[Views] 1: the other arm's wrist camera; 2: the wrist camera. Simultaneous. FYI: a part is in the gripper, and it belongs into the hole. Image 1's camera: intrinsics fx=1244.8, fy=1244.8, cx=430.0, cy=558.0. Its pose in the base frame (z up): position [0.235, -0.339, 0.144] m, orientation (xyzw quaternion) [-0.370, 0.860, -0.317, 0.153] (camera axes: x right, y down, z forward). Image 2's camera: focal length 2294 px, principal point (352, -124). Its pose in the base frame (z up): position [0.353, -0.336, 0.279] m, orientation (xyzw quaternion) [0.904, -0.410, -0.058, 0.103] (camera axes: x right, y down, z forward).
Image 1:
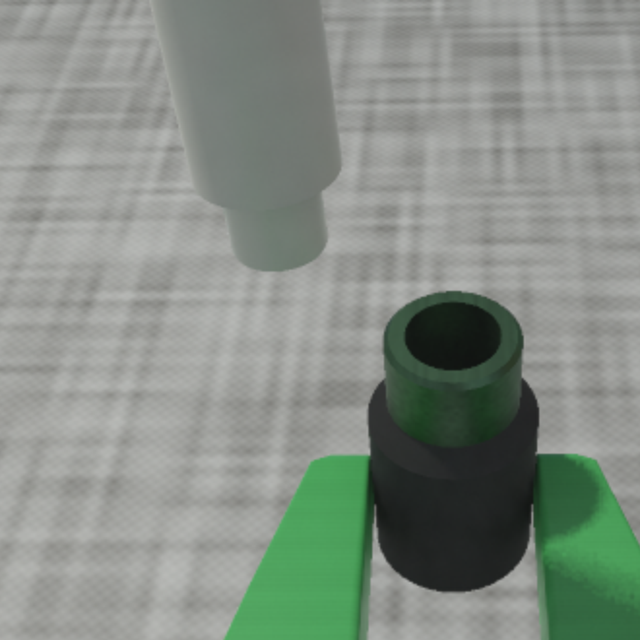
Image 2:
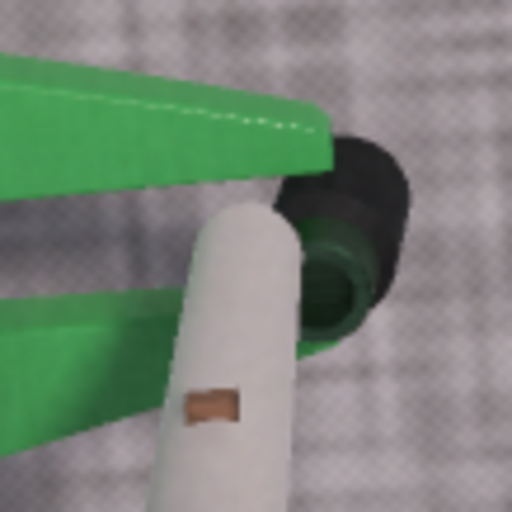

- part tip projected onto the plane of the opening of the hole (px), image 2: (269, 185)
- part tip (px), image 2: (250, 234)
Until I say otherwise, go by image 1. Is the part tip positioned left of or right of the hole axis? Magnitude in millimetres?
10.7 mm left
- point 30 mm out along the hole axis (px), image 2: (268, 464)
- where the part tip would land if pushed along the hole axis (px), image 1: (298, 369)
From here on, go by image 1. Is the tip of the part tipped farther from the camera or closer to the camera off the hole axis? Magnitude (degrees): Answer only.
7° closer
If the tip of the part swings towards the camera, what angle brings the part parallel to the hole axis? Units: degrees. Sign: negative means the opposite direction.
-7
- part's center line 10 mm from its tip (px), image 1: (252, 88)
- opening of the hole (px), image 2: (317, 294)
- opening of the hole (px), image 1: (453, 335)
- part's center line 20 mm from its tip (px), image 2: (238, 328)
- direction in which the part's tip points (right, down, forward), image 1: [0.07, 0.67, 0.73]
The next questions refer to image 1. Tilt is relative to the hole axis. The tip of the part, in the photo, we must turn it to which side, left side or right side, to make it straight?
left
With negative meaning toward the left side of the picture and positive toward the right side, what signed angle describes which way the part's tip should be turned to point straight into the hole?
-2°
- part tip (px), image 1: (280, 244)
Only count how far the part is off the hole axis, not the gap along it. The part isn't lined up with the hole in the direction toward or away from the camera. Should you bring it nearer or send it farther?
Farther
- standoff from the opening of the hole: 10.7 mm
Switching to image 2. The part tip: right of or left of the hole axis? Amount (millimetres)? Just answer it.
7.1 mm left
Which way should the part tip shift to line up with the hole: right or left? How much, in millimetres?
7.1 mm right
